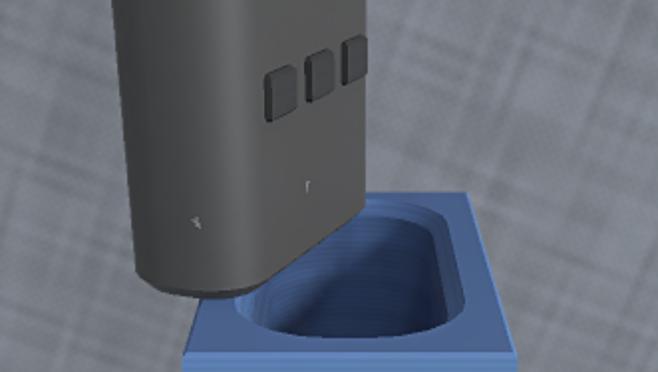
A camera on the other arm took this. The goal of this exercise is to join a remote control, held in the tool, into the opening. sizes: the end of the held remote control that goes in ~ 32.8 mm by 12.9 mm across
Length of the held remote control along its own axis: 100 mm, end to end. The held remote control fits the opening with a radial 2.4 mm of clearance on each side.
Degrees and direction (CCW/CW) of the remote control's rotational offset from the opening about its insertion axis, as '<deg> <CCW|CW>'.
23 CW
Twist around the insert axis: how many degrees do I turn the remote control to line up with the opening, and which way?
23°, counterclockwise
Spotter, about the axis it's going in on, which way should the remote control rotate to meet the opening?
Counterclockwise
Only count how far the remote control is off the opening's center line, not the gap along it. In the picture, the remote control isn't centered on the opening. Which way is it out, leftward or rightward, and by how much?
Leftward, 9 mm
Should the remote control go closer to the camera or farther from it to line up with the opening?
Closer
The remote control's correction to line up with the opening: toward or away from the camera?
Toward
